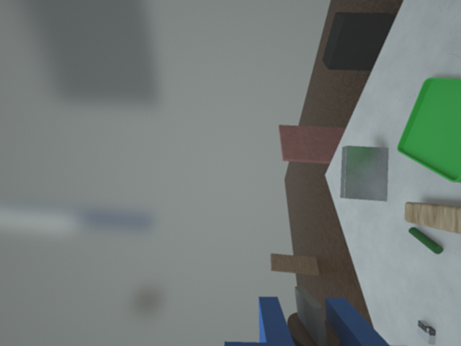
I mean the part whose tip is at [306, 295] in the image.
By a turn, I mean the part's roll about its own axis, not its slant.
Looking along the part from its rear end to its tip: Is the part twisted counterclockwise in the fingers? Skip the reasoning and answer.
no

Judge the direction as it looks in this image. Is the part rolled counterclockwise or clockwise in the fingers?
counterclockwise

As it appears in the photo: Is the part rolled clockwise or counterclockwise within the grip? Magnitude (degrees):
4° counterclockwise

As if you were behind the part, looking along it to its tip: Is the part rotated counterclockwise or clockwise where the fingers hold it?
clockwise
